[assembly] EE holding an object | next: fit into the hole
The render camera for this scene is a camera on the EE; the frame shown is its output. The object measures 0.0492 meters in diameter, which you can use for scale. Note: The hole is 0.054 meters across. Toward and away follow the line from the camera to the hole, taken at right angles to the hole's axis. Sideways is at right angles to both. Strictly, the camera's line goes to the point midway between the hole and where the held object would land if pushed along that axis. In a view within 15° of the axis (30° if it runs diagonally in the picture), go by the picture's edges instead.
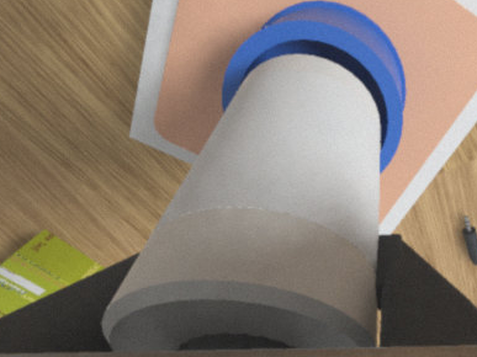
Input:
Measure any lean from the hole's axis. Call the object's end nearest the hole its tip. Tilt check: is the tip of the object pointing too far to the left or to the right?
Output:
left

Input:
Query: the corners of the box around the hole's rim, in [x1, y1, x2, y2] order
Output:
[238, 40, 387, 183]

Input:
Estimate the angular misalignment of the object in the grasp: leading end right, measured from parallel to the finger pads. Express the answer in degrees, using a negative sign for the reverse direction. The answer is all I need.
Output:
-1

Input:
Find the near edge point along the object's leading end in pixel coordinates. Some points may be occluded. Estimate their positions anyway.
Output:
(337, 68)

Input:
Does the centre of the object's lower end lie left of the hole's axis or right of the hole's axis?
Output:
left

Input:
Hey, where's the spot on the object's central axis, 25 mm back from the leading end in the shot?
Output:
(299, 166)

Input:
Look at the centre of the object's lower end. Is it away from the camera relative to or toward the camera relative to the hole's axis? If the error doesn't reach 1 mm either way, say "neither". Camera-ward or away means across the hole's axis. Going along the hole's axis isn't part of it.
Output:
neither

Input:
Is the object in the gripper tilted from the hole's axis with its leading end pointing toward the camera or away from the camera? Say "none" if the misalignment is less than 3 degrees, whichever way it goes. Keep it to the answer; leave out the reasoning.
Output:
toward

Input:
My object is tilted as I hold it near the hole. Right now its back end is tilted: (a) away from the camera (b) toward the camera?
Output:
a

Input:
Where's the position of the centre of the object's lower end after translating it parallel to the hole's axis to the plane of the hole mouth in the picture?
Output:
(312, 118)

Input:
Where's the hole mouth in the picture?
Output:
(314, 120)

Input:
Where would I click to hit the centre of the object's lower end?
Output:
(310, 122)
